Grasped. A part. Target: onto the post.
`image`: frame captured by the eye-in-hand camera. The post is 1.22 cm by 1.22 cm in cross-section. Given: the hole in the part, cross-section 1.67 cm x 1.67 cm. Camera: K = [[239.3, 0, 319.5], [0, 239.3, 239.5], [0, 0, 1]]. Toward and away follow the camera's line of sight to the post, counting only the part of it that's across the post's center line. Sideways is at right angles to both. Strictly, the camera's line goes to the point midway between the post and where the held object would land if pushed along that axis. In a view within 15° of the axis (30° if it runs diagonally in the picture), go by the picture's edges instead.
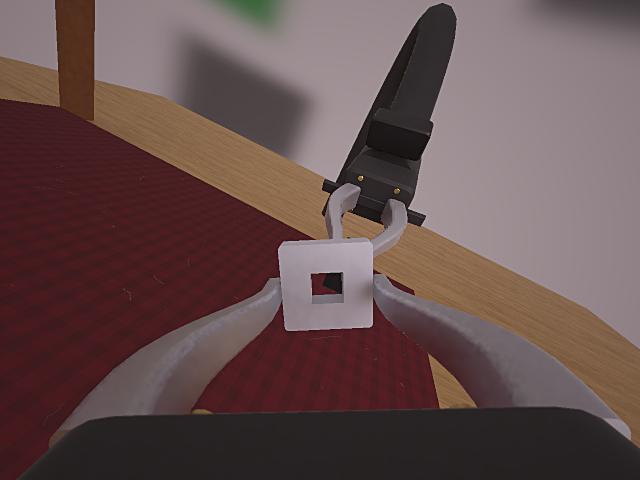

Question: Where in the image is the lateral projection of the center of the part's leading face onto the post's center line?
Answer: [332, 284]

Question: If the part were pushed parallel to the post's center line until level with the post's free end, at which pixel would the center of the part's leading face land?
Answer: [329, 276]

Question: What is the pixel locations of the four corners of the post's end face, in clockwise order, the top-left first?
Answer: [329, 266], [348, 275], [341, 293], [321, 285]

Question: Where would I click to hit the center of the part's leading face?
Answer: [326, 280]

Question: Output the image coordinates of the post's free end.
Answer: [335, 280]

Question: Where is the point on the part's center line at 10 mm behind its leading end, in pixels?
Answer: [327, 288]

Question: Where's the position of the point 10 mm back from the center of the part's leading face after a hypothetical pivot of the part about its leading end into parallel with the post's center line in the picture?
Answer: [322, 286]

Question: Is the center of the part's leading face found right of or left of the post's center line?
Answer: left

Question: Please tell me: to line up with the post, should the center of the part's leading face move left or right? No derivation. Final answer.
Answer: right

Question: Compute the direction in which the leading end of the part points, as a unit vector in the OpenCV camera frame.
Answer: [-0.01, -0.22, 0.98]

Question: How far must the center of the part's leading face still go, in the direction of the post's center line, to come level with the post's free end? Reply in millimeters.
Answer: 7 mm

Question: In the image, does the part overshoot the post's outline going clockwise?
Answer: No.

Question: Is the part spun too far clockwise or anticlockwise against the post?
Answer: anticlockwise

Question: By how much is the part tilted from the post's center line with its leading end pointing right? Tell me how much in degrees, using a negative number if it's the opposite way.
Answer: -14.0

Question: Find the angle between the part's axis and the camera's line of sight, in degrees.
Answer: 22.4

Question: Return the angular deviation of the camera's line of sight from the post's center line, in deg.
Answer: 20.6

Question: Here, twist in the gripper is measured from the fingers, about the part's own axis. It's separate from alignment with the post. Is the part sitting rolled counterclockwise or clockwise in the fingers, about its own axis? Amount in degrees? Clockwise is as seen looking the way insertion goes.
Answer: 0.2° counterclockwise
